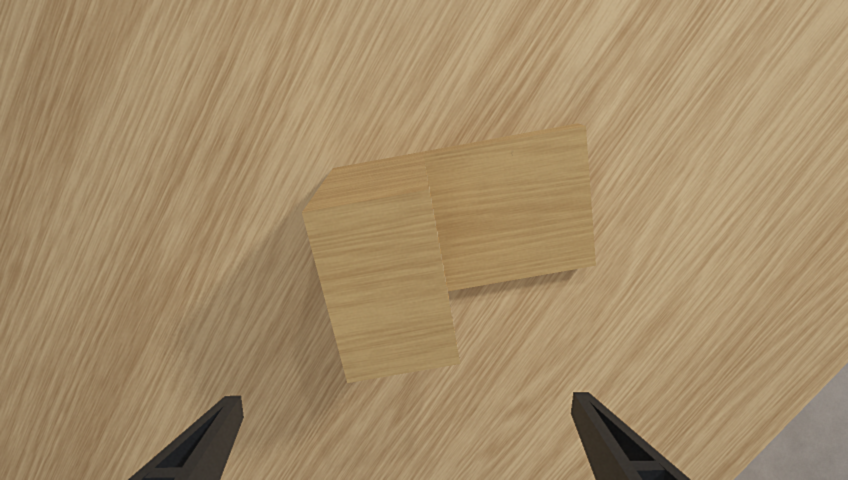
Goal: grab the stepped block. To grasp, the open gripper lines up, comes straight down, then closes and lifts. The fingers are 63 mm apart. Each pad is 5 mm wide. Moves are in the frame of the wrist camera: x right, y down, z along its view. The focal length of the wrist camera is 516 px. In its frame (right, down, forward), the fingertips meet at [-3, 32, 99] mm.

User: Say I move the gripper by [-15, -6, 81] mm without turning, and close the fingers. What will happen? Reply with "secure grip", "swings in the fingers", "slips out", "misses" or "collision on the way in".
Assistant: secure grip
